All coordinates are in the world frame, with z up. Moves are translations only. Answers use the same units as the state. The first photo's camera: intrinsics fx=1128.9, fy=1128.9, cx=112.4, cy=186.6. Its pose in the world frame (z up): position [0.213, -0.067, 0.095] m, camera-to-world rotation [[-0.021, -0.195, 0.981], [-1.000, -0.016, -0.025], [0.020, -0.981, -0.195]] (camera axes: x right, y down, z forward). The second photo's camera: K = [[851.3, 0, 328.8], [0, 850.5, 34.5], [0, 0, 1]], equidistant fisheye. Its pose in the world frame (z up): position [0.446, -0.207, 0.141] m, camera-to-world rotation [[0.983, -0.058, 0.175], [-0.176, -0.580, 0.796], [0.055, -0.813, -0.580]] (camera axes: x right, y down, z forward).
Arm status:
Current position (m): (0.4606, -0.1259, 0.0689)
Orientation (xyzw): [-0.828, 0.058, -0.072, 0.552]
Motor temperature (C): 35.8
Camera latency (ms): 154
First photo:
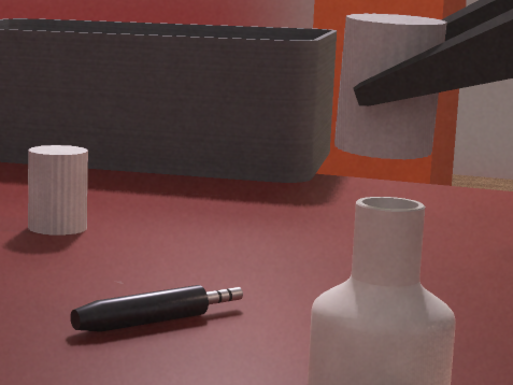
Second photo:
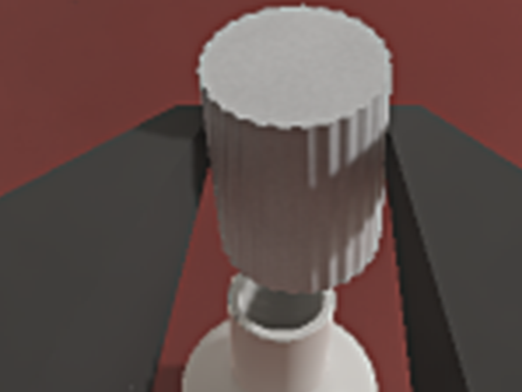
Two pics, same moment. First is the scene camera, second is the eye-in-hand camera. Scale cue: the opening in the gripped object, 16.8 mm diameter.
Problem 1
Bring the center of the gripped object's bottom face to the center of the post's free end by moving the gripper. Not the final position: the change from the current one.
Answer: (-0.0027, -0.0019, -0.0119)
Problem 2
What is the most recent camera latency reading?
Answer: 154 ms
